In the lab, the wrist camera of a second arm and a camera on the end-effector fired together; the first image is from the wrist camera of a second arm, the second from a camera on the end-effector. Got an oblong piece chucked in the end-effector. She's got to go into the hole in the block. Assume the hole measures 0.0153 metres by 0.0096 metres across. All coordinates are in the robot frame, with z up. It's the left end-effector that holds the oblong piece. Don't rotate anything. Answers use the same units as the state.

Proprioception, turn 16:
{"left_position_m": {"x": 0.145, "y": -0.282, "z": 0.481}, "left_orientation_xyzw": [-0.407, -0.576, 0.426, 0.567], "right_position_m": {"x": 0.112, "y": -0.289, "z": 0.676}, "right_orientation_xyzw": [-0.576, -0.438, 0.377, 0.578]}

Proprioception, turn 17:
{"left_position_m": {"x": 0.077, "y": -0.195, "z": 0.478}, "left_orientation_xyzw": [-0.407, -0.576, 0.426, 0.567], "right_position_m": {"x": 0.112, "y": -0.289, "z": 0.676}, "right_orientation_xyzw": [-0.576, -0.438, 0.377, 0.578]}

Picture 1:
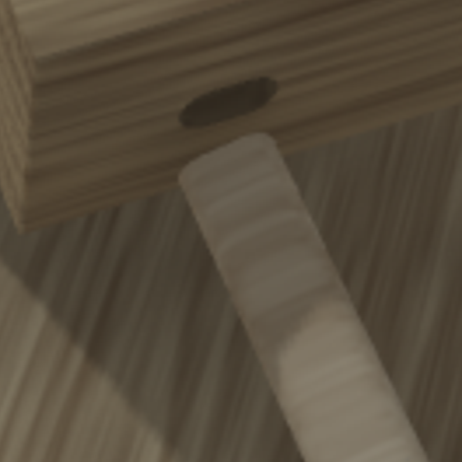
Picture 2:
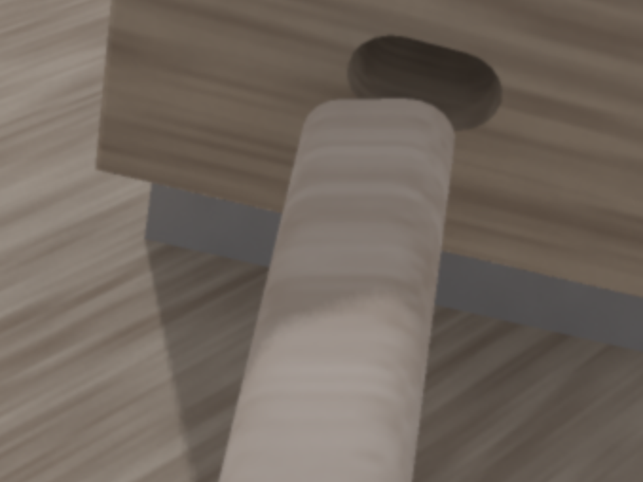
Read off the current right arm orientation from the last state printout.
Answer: [-0.576, -0.438, 0.377, 0.578]
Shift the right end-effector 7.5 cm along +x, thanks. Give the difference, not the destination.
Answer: {"x": 0.075, "y": 0.000, "z": 0.000}
